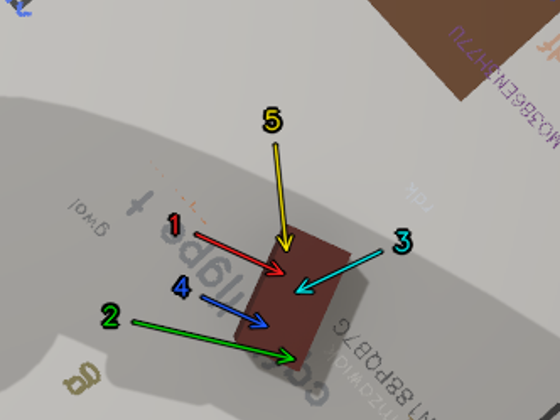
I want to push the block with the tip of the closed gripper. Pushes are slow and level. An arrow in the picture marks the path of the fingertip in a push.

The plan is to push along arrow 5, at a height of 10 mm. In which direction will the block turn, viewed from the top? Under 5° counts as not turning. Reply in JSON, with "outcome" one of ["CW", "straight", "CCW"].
{"outcome": "straight"}
